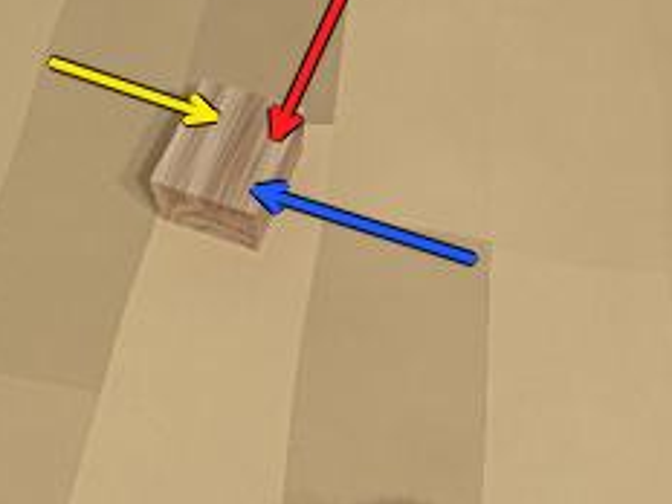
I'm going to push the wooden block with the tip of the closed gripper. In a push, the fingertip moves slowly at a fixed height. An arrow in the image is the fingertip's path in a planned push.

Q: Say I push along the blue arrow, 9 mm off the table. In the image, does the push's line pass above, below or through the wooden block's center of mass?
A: Below it

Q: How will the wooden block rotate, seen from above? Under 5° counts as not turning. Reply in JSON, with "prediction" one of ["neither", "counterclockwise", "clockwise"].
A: {"prediction": "clockwise"}
